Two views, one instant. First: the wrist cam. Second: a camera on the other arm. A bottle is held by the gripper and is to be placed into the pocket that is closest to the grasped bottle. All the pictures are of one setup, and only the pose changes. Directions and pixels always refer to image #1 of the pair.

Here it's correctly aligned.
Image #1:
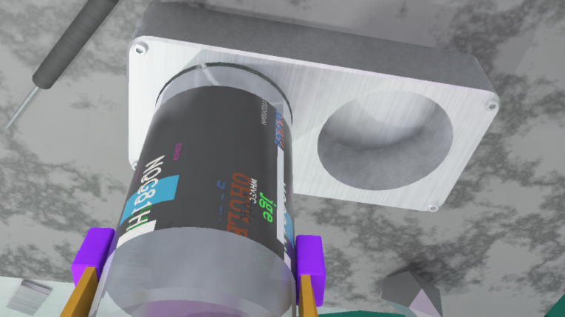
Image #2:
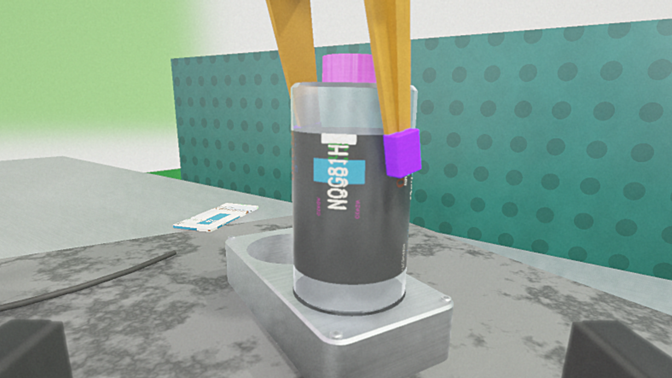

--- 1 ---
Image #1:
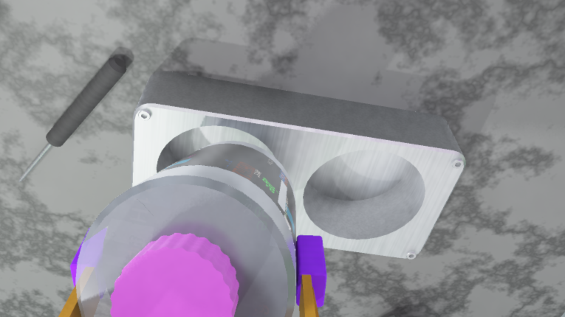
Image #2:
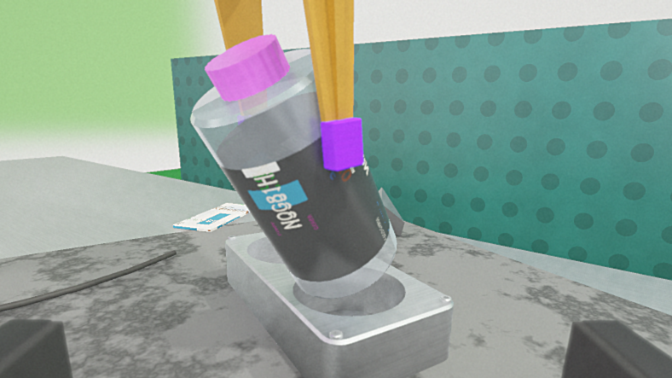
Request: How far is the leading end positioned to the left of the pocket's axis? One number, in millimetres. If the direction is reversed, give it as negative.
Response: -8
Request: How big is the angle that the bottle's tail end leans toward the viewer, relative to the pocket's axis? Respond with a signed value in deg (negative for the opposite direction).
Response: 31
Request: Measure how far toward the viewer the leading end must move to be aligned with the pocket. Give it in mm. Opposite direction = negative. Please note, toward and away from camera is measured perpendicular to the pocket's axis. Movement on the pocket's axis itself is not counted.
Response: 3
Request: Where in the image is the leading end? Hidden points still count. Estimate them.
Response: [232, 203]
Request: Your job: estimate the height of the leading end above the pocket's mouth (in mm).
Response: 14

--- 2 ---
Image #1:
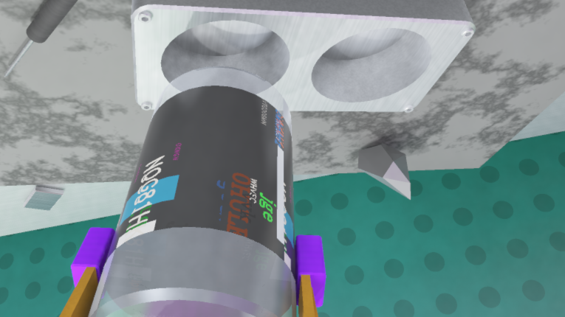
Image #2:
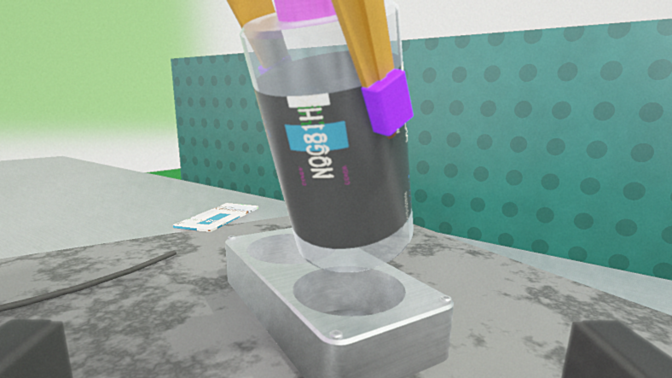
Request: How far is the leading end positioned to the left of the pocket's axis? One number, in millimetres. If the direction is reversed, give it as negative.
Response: 3
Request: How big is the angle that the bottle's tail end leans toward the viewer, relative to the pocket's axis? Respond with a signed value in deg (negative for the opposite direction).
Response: 20
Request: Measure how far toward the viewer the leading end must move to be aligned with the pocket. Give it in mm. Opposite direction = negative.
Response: 0
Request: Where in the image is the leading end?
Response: [223, 120]
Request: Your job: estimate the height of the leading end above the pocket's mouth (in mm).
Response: 30
